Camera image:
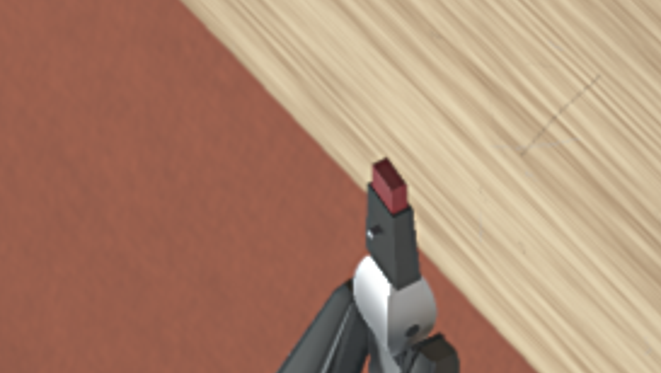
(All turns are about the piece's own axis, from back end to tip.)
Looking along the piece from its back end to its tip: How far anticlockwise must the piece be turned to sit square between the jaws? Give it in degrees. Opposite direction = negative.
-13

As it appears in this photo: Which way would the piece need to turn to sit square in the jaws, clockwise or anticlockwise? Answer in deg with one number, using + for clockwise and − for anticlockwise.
-13
